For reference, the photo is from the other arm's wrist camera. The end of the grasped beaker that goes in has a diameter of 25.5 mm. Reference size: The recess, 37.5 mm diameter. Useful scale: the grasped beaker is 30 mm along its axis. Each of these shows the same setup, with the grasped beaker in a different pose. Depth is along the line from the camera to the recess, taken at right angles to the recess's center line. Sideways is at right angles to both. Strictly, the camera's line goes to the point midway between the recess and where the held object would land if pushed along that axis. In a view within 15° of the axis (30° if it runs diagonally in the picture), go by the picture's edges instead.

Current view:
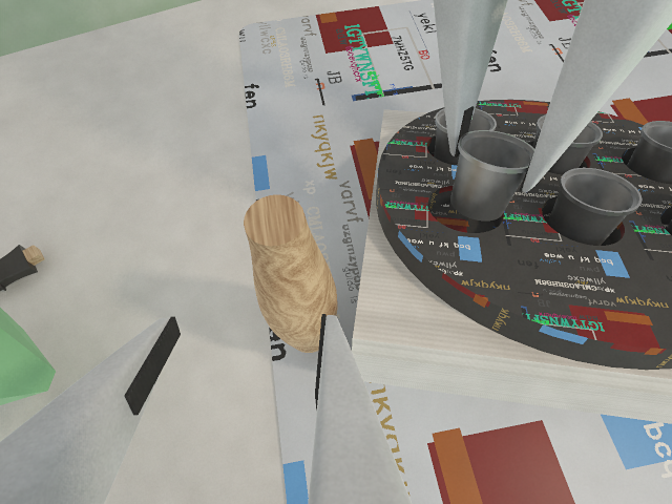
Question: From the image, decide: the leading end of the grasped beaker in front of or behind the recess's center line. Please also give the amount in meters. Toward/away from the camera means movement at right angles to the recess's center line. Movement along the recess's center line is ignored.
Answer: 0.002 m in front

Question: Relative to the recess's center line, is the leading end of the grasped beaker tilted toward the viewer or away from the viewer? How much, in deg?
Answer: 3° toward

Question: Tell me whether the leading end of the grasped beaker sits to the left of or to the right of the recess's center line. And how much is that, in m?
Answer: 0.005 m right
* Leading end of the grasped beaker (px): (476, 204)
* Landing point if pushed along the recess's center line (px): (474, 212)

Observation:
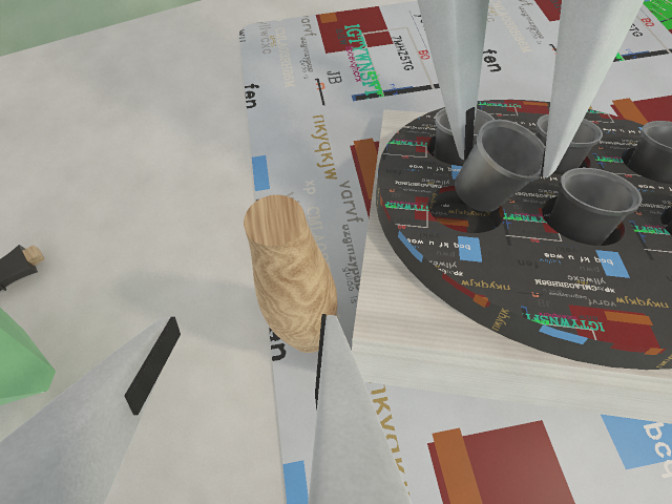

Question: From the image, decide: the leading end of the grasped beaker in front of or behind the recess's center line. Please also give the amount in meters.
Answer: 0.007 m behind

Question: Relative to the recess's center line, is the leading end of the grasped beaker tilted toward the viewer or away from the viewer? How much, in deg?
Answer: 8° away

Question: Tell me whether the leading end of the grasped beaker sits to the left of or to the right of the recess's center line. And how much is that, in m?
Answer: 0.003 m right
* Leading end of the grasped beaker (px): (478, 190)
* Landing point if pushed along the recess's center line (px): (474, 201)

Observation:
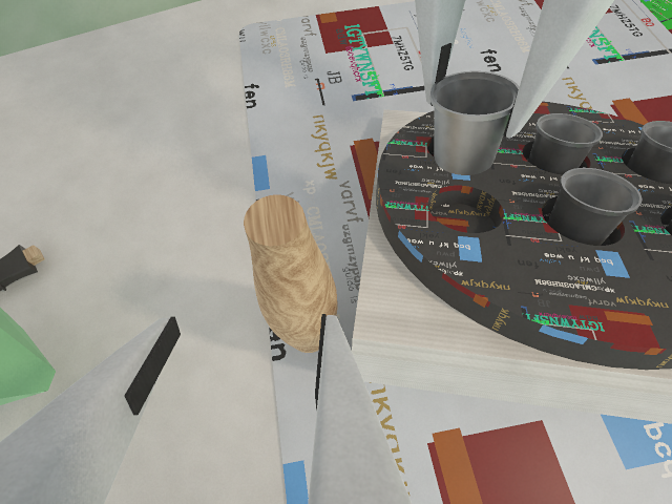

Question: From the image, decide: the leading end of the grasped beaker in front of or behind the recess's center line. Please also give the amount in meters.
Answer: 0.004 m in front

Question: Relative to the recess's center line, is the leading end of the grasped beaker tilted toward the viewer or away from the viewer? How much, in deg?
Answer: 6° away

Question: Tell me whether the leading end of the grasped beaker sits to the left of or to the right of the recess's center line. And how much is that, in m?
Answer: 0.007 m left
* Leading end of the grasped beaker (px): (463, 156)
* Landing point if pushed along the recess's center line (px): (449, 209)

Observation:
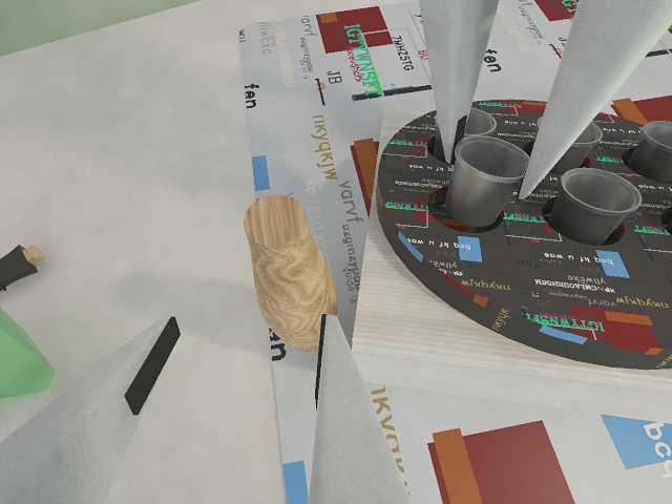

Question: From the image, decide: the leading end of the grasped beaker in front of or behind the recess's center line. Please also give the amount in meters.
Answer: 0.003 m in front

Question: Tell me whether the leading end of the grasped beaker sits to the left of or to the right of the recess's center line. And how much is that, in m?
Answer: 0.002 m right
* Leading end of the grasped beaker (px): (470, 209)
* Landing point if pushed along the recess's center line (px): (469, 212)

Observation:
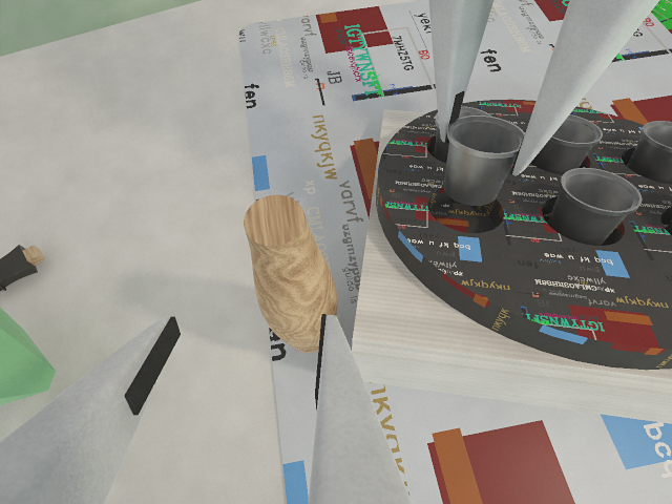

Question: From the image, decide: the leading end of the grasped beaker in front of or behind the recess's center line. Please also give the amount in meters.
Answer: 0.004 m behind

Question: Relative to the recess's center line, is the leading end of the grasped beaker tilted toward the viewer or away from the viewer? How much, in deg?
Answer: 0°
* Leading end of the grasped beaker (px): (470, 189)
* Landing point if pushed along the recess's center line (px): (465, 202)

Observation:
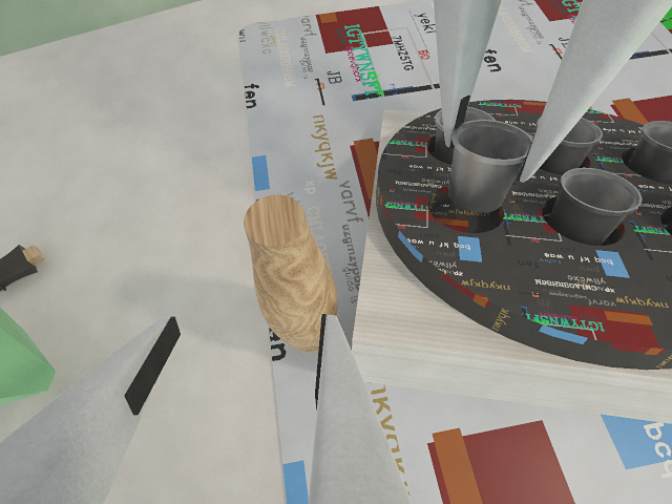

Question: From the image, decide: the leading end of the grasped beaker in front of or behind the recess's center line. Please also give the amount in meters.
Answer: 0.001 m in front

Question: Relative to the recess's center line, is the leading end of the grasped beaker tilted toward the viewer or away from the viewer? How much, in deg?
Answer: 0°

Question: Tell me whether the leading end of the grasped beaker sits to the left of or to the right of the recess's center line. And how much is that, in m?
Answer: 0.003 m right
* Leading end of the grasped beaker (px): (475, 195)
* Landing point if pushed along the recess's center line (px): (470, 210)

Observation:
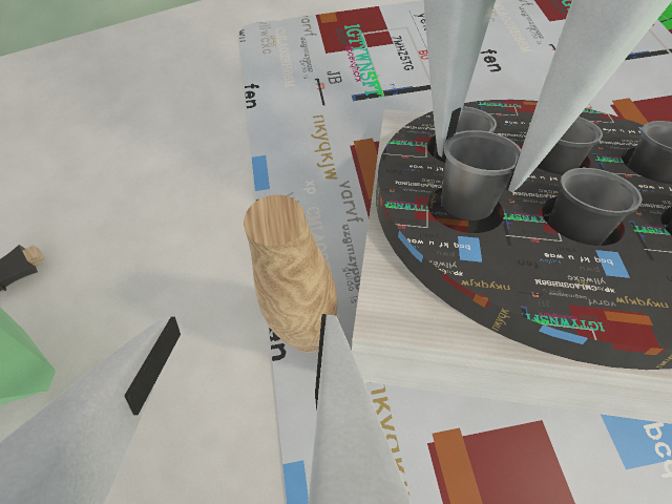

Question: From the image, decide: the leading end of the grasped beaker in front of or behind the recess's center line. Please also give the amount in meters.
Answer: 0.000 m

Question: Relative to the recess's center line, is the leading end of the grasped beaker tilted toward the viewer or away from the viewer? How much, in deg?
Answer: 0°

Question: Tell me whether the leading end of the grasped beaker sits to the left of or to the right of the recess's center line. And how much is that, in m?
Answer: 0.000 m
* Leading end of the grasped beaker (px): (466, 203)
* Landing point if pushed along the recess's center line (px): (465, 207)

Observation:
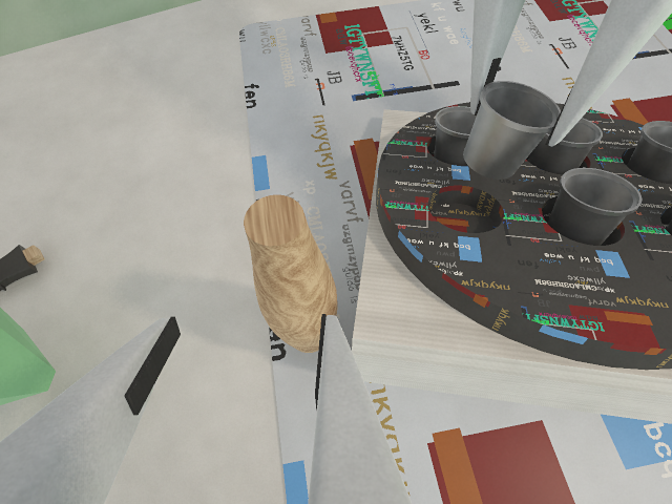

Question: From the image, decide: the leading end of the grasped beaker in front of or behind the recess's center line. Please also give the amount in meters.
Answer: 0.010 m behind

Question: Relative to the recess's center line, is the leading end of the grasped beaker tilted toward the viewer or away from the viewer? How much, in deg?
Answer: 4° away

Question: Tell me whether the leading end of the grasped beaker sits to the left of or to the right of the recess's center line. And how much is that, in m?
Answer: 0.004 m right
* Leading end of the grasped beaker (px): (489, 160)
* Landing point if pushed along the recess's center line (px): (476, 198)
